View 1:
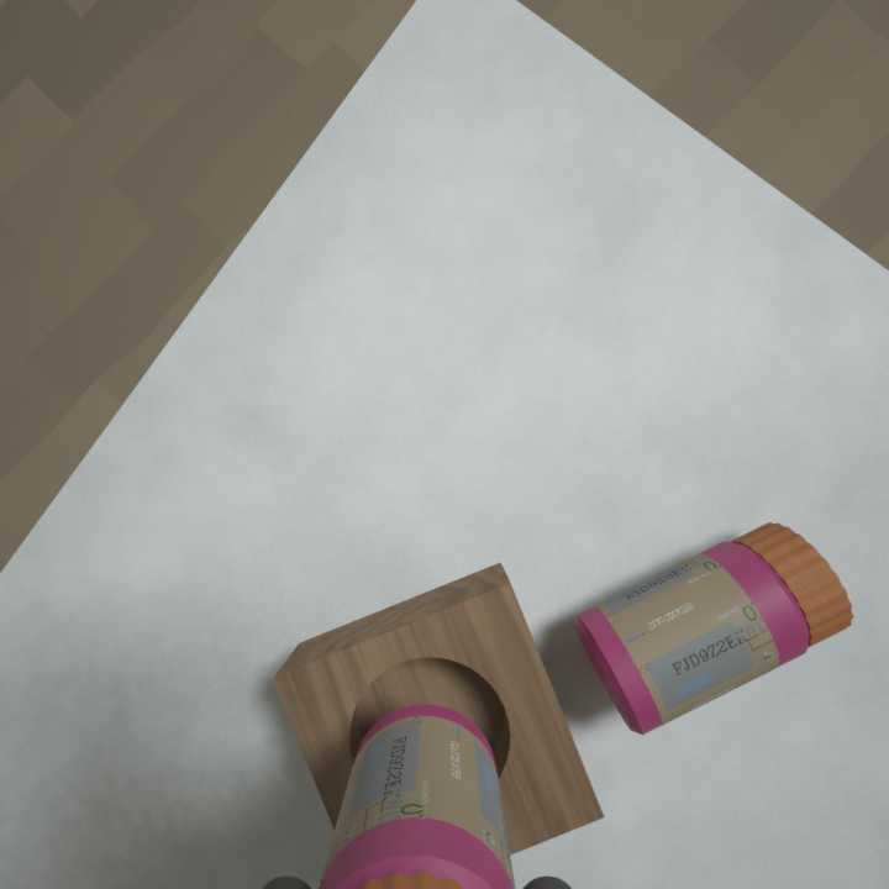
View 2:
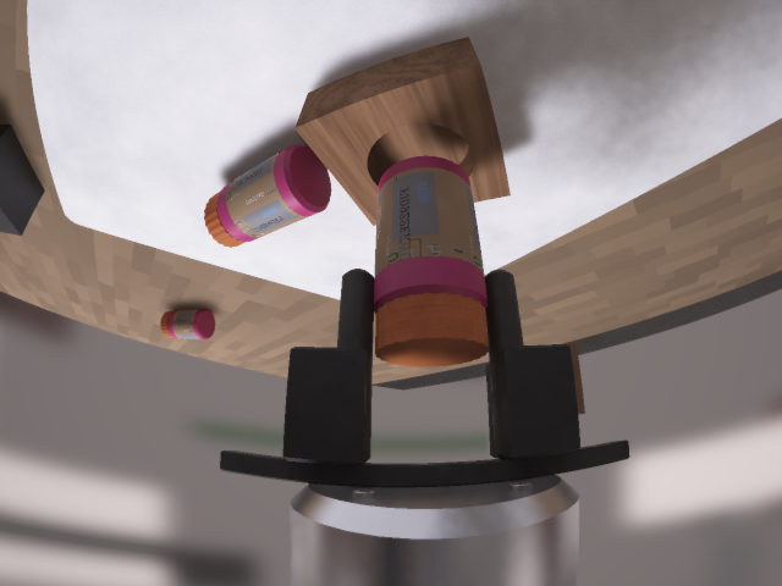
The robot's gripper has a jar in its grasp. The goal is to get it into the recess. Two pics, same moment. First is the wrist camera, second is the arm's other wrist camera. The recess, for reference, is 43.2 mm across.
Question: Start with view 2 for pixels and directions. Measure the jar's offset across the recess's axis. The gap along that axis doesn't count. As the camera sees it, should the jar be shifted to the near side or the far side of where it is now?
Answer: the far side

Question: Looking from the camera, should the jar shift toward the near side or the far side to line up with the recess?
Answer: Far side

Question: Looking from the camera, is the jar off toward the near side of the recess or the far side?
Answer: Near side

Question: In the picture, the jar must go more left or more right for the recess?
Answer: More left

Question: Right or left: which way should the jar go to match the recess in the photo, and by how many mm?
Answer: Left, 1.0 mm
